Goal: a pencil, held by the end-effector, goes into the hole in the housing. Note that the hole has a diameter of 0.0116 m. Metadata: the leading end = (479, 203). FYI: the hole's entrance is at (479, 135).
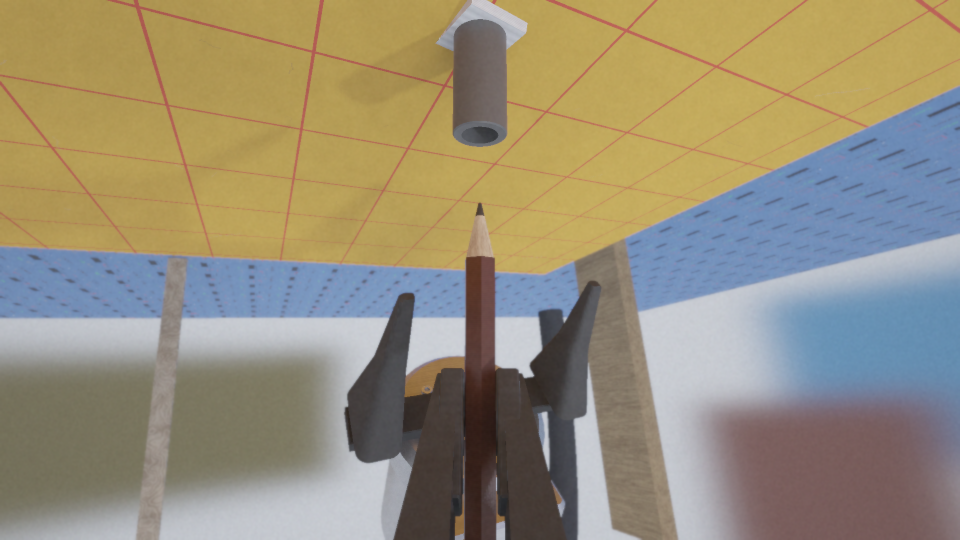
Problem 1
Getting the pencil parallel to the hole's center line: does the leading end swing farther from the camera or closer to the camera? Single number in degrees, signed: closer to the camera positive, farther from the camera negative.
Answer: 0

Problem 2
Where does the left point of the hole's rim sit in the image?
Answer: (461, 135)

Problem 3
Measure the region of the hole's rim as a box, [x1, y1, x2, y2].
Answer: [461, 126, 498, 143]

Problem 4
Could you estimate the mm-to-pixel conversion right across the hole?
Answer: 3.2

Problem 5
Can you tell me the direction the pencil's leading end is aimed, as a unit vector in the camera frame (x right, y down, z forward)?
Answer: [0.00, -0.99, 0.15]

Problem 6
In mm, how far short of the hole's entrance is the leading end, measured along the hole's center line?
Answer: 22.0 mm

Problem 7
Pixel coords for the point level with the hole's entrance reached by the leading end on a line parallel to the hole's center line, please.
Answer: (479, 135)
